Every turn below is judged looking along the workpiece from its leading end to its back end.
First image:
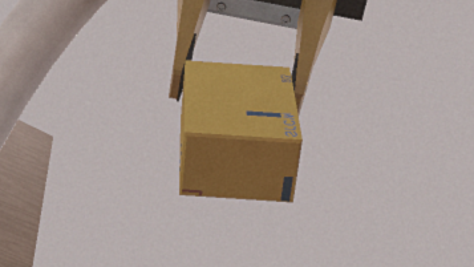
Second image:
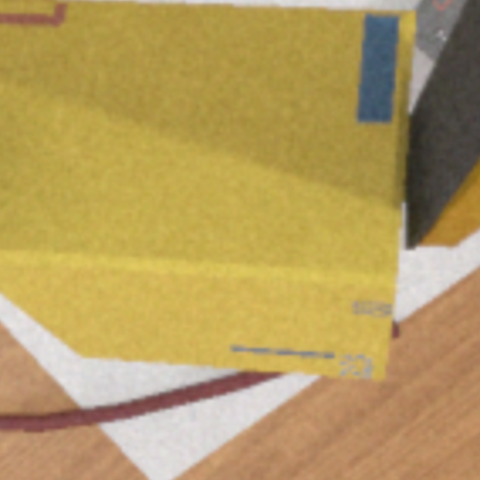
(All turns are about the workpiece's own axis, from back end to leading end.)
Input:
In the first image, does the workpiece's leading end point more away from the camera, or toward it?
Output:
Toward
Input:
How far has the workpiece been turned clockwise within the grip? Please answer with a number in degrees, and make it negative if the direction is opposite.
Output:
-4
